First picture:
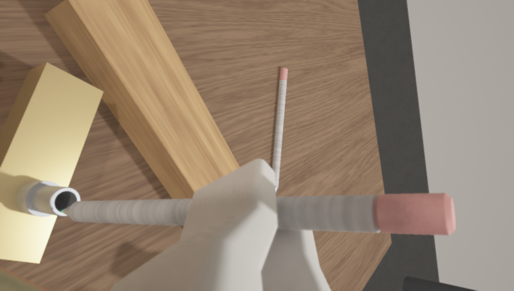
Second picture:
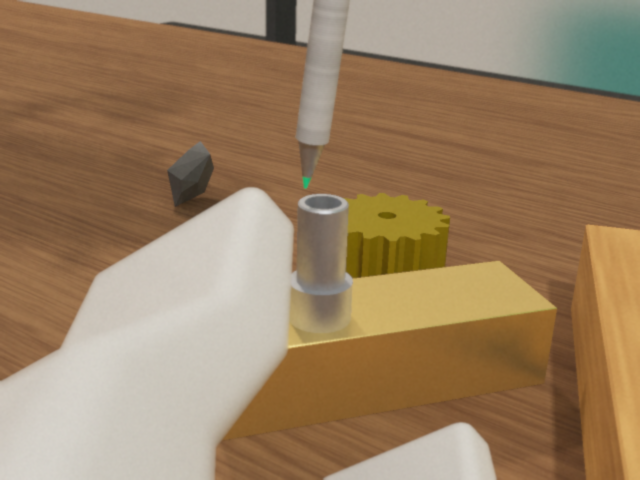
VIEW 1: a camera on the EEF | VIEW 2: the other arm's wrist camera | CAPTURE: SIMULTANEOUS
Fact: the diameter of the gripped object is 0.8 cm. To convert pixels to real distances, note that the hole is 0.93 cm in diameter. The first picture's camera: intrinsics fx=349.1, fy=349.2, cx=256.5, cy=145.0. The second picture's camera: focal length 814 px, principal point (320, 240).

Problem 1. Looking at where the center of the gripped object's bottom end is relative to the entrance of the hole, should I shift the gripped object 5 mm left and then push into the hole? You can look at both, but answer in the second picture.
Not yet. That move goes the wrong way. Swing the gripped object's back end 6° left and 2° away from the camera, pivoting on its leading end. Shift the gripped object 5 mm right. Then slide it straight in.

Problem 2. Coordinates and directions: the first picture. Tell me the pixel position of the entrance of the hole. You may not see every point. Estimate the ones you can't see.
(66, 201)

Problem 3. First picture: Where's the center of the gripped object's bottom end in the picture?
(61, 211)

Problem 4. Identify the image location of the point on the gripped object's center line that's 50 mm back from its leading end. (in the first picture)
(140, 211)

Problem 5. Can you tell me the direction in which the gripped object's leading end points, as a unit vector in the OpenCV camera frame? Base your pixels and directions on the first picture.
[-0.83, 0.10, 0.55]

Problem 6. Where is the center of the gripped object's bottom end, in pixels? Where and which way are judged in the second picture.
(305, 187)

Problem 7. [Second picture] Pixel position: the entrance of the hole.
(323, 202)

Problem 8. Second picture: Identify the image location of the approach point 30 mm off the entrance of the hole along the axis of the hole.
(327, 82)

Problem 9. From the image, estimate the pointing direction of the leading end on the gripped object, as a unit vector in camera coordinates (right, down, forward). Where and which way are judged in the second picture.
[-0.14, 0.89, 0.43]

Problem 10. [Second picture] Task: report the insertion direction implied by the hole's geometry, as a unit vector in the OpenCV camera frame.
[-0.03, 0.91, 0.40]

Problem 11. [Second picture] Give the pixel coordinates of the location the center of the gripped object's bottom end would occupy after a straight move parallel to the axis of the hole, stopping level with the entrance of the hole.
(305, 201)

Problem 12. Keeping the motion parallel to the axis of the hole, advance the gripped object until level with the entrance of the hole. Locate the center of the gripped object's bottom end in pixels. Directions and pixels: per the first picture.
(58, 210)

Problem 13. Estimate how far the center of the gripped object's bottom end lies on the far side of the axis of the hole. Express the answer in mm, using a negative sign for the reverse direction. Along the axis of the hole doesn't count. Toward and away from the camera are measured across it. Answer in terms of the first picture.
-2

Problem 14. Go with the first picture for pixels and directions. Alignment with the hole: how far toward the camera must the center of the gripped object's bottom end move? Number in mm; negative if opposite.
-2
